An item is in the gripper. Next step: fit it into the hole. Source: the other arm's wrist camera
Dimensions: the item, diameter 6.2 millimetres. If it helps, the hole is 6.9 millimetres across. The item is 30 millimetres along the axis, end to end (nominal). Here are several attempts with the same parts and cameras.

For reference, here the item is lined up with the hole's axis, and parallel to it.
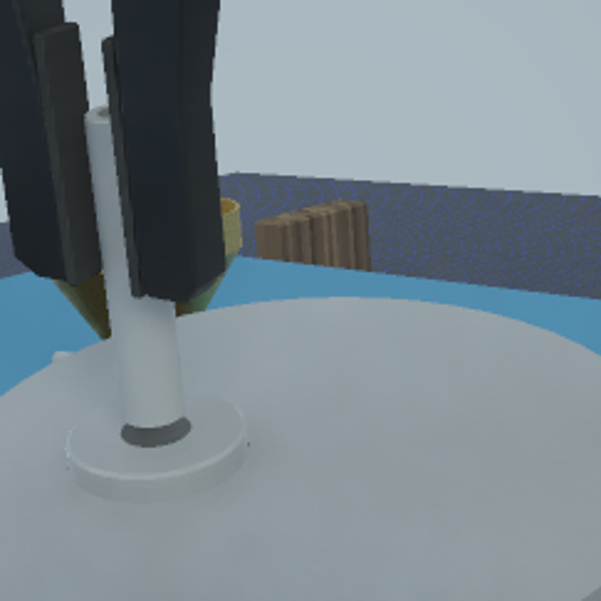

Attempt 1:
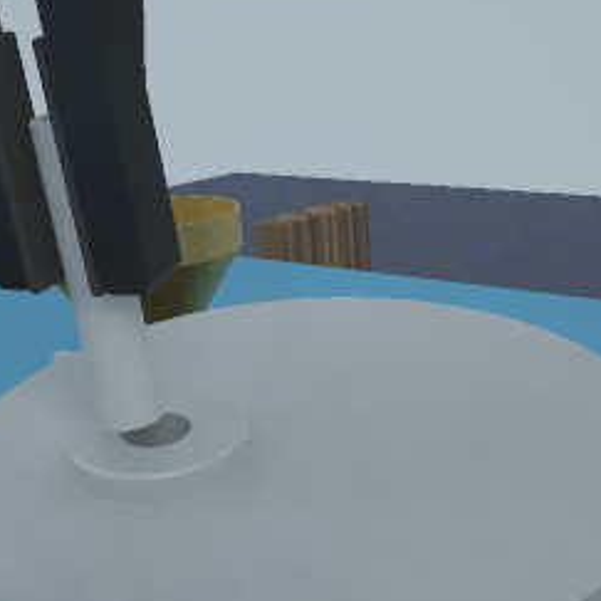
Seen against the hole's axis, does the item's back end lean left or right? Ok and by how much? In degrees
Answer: 5.5 degrees left
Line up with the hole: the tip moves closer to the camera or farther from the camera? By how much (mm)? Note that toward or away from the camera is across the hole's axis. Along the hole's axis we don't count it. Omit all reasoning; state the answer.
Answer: 0.3 mm farther
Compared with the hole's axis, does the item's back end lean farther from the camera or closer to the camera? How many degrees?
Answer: 4.3 degrees farther

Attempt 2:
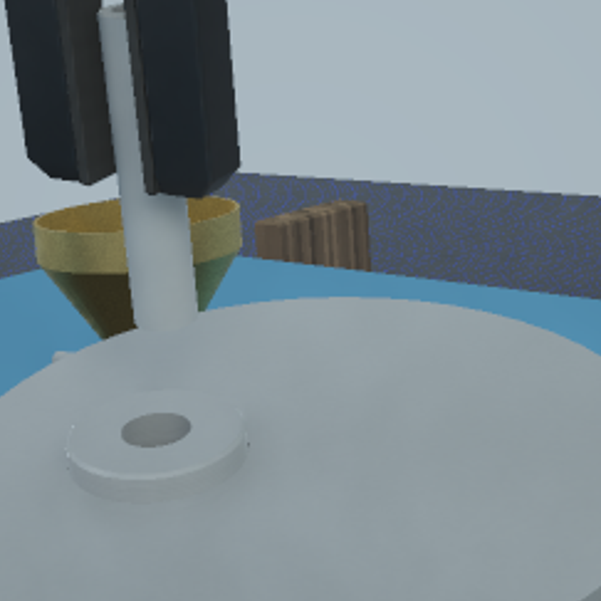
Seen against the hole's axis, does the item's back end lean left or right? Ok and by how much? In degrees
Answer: 0.0 degrees
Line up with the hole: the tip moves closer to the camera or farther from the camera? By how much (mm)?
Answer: 2.9 mm closer
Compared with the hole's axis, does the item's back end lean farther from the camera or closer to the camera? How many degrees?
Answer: 0.0 degrees

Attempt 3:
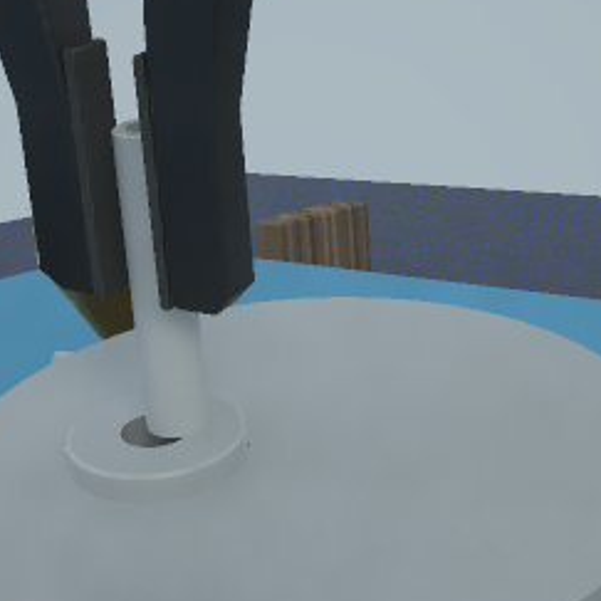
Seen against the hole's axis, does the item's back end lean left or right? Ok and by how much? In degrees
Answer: 0.0 degrees
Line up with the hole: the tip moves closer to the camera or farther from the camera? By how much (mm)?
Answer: 0.6 mm closer
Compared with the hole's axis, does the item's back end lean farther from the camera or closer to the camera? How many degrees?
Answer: 0.0 degrees

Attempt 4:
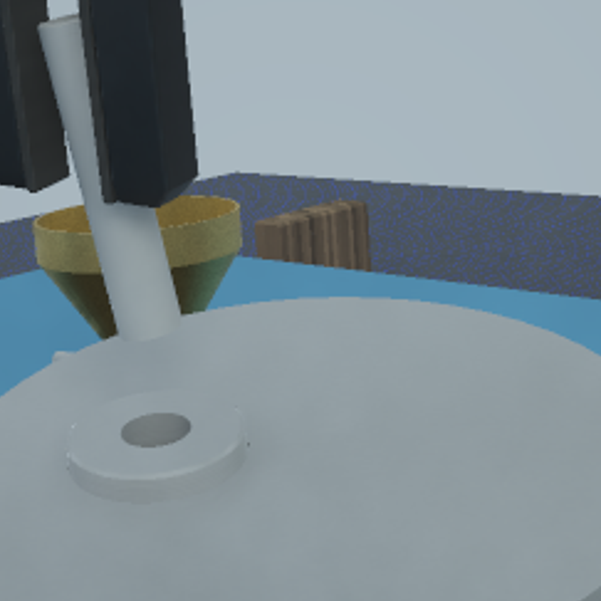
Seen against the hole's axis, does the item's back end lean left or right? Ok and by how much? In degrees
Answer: 7.4 degrees left
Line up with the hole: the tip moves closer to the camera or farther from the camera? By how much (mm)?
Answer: 1.2 mm closer
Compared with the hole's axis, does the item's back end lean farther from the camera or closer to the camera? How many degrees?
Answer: 5.6 degrees farther

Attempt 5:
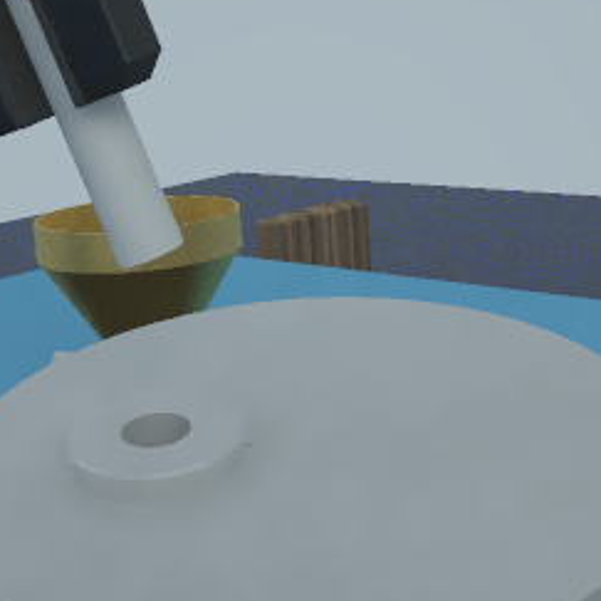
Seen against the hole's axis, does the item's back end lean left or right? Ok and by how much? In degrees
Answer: 16.1 degrees left
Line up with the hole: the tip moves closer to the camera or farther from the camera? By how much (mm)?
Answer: 3.3 mm farther
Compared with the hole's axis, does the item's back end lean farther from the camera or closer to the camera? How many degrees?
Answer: 12.7 degrees farther

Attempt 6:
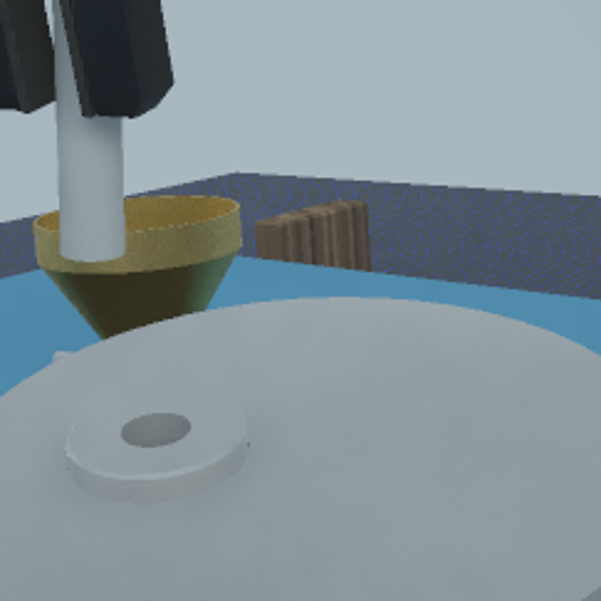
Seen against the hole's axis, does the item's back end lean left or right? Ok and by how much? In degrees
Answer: 5.5 degrees right
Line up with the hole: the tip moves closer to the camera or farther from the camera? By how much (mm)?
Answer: 7.0 mm closer
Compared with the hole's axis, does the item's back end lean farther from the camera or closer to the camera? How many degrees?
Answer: 3.1 degrees farther

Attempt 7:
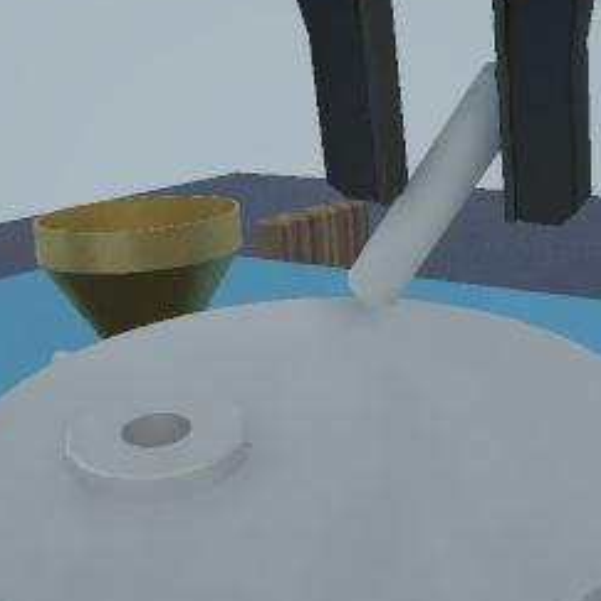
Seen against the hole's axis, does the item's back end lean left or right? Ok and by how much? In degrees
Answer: 27.6 degrees right
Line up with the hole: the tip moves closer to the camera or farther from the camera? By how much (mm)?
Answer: 22.7 mm closer
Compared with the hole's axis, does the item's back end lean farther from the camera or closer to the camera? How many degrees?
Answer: 20.7 degrees closer
